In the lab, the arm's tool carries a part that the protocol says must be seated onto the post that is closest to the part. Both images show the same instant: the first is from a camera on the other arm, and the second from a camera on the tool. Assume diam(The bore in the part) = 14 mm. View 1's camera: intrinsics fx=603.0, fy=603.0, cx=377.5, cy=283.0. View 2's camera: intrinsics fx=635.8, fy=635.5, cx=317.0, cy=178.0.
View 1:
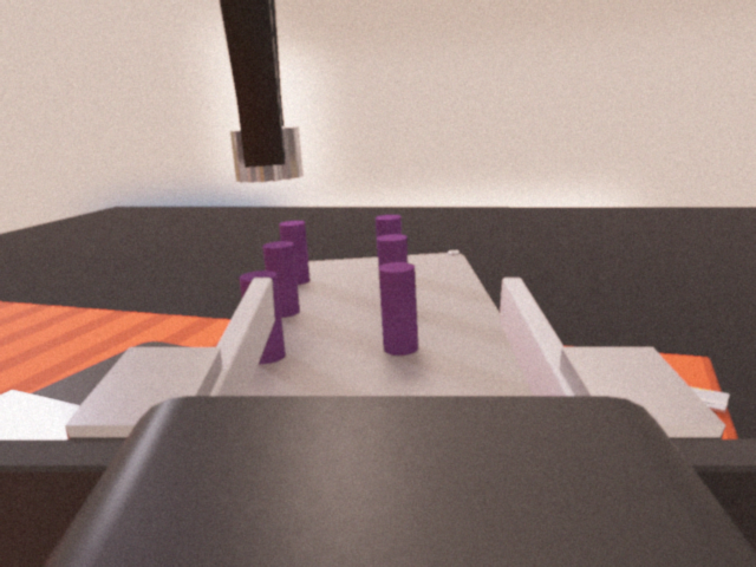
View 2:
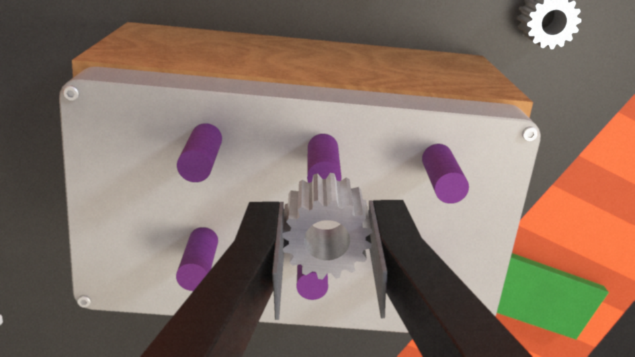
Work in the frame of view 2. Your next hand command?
It's lined up and straight, so slide it straight on.
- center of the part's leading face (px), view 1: (270, 178)
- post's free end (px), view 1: (278, 244)
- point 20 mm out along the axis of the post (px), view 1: (272, 197)
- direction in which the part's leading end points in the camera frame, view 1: [0.06, 0.96, 0.28]
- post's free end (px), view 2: (324, 177)
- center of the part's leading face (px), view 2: (325, 211)
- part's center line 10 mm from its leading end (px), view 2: (326, 225)
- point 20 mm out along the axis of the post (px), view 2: (325, 201)
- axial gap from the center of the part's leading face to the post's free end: 28 mm
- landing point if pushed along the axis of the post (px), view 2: (324, 177)
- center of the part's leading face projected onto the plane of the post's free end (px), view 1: (277, 244)
